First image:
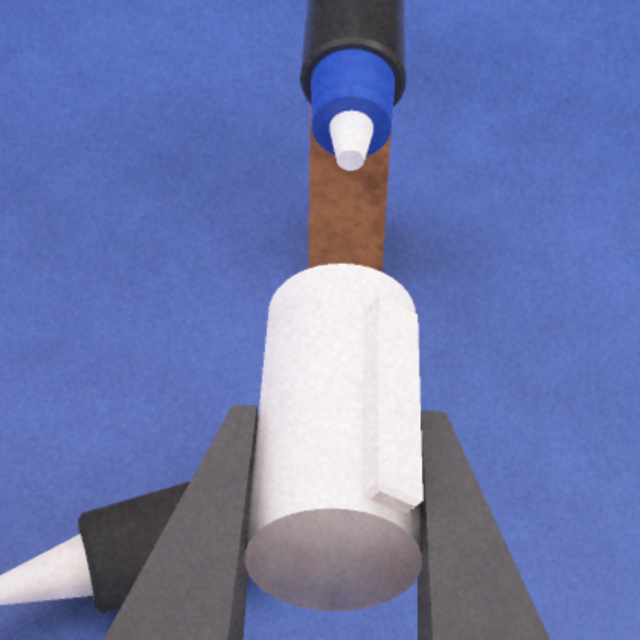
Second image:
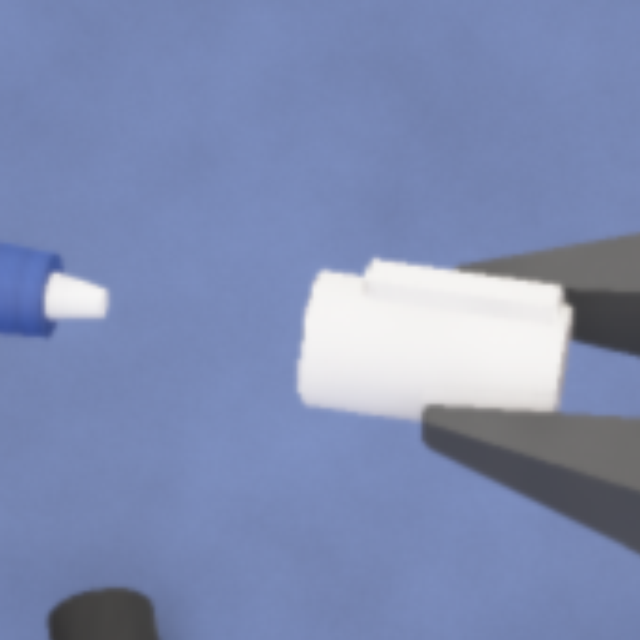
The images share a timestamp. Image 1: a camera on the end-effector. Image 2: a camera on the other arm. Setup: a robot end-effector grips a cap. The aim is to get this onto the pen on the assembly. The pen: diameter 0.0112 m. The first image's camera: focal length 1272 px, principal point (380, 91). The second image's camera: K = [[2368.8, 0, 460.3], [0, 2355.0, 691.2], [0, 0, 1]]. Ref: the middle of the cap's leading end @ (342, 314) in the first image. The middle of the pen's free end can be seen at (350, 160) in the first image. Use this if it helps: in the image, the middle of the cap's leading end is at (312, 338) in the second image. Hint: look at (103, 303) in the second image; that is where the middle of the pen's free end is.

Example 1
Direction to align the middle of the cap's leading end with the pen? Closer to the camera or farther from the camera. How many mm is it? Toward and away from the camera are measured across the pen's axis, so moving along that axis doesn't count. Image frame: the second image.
0.2 mm closer

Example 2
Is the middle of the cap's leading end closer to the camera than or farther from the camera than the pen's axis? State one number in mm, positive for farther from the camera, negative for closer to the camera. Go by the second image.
0.2
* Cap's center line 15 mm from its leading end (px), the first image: (338, 427)
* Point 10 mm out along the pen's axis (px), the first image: (348, 215)
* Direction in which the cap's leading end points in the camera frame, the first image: [0.00, -0.60, 0.80]
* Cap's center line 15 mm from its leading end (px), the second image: (437, 356)
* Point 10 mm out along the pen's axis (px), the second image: (186, 315)
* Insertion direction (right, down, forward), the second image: [-0.99, -0.16, 0.06]
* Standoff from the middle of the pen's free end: 25.3 mm
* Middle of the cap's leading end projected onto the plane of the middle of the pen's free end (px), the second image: (103, 307)
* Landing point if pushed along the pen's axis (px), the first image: (347, 162)

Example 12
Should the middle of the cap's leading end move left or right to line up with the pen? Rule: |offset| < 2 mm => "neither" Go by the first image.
neither
